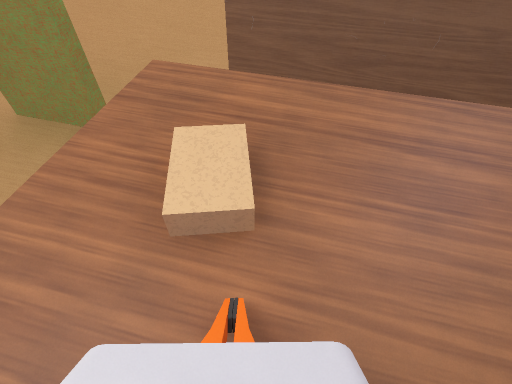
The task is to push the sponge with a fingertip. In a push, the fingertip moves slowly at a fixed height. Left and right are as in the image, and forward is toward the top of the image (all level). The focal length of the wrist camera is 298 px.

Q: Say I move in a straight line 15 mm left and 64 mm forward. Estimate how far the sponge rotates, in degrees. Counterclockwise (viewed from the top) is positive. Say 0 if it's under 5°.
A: 0
